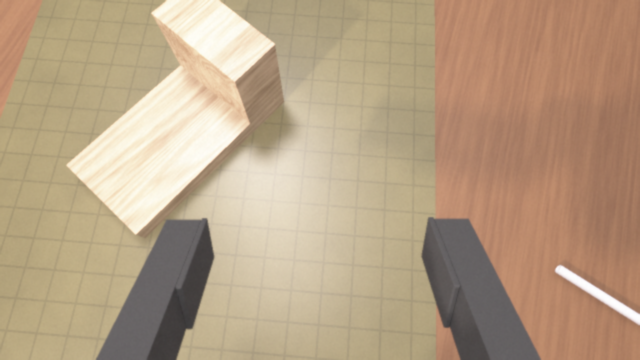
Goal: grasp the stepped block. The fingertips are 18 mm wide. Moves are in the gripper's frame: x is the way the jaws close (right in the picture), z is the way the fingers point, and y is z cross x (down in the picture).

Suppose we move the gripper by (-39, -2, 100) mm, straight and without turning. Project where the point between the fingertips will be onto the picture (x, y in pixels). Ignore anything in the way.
(246, 114)

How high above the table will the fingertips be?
27 mm

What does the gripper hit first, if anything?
Nothing

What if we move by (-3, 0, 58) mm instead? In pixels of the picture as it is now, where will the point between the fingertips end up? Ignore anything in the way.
(311, 155)

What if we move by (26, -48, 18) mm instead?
(399, 82)

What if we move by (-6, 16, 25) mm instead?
(302, 227)

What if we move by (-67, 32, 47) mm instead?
(178, 224)
